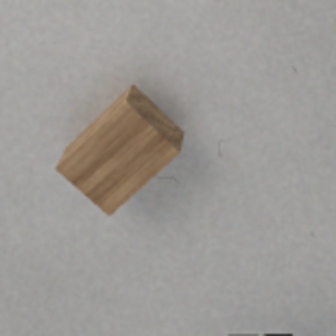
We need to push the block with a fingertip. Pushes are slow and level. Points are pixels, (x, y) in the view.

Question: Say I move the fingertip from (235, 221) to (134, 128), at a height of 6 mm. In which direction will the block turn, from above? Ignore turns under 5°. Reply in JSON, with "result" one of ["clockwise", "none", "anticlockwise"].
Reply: {"result": "anticlockwise"}
